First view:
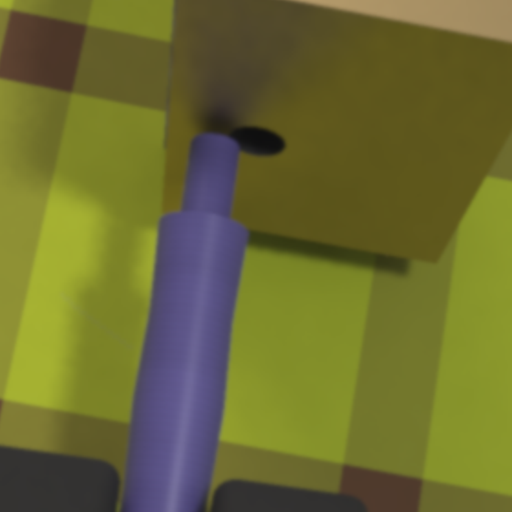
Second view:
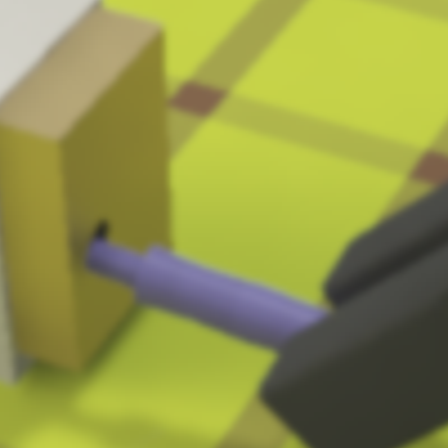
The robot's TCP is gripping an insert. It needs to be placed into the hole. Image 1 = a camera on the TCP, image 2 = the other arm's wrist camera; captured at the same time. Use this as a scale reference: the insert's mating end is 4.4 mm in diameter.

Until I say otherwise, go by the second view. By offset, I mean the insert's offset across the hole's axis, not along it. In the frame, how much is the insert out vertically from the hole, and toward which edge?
3 mm, toward the bottom edge
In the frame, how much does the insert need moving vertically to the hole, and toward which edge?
3 mm, toward the top edge
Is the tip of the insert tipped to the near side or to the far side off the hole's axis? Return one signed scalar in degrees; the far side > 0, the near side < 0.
-5
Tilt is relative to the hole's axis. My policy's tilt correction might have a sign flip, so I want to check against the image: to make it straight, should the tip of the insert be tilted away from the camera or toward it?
The tip should be tilted away from the camera.
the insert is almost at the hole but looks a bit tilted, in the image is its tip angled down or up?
its tip is angled up.
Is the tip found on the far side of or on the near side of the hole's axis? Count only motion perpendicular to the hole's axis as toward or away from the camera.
Near side
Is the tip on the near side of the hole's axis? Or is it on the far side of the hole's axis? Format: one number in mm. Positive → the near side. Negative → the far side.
2
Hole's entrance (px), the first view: (257, 141)
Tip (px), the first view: (215, 143)
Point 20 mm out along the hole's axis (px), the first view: (221, 354)
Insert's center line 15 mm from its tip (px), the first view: (192, 308)
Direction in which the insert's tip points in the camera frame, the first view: [0.13, -0.98, 0.14]
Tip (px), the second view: (92, 255)
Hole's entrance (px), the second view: (99, 237)
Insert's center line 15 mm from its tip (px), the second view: (197, 293)
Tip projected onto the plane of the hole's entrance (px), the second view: (86, 253)
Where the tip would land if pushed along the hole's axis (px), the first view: (217, 134)
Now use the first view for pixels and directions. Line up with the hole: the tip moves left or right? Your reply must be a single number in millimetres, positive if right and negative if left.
4
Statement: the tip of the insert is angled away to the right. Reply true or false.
false
